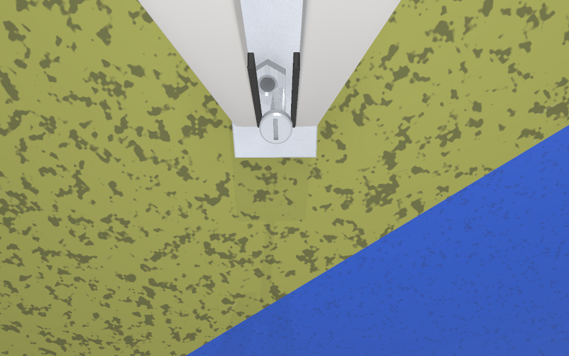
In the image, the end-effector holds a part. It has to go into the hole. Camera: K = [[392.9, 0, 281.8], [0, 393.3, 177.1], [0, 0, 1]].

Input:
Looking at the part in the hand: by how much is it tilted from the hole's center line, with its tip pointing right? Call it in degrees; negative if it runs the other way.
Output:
+1
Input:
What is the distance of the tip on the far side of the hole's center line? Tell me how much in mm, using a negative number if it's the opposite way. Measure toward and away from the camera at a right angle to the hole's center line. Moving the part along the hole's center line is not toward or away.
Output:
+0.8
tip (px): (279,93)
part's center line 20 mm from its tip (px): (277,109)
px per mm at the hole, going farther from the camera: 2.2
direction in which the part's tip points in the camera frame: [0.03, -0.49, 0.87]
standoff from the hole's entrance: 6.8 mm
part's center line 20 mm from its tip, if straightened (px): (278,109)
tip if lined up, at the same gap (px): (266,90)
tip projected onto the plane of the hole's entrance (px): (279,88)
